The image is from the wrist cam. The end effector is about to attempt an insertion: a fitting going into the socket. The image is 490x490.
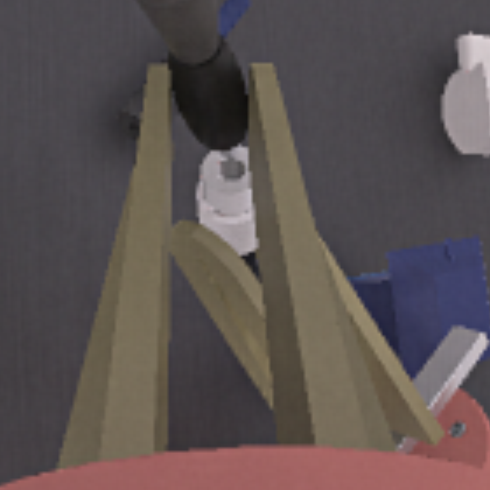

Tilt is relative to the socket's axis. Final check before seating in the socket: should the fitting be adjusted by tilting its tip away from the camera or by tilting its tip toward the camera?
It should be adjusted by tilting its tip 4° toward the camera.

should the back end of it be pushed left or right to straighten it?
right

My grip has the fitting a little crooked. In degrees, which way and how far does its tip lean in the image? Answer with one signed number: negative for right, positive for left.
-8°

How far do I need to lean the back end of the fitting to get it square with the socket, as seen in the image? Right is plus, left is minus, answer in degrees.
8°
